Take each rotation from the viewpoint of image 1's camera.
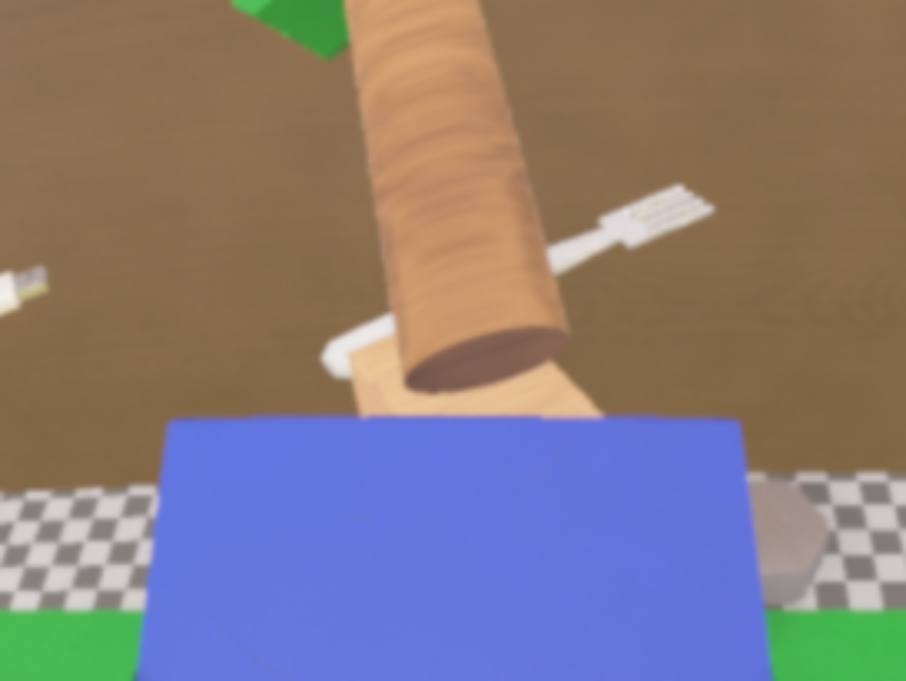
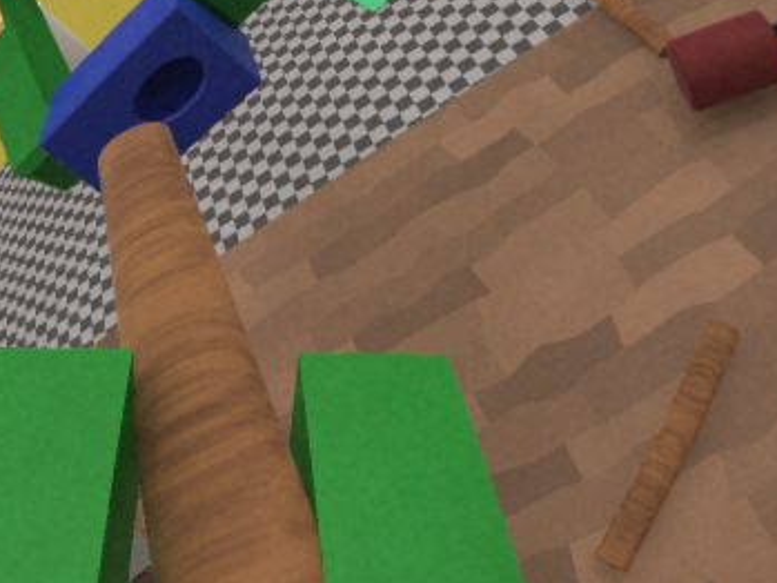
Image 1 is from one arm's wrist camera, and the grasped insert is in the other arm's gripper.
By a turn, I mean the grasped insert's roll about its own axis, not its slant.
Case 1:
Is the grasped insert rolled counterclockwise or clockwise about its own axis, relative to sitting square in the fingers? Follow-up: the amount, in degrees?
28° clockwise
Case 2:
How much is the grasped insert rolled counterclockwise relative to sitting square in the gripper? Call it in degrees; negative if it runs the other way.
-28
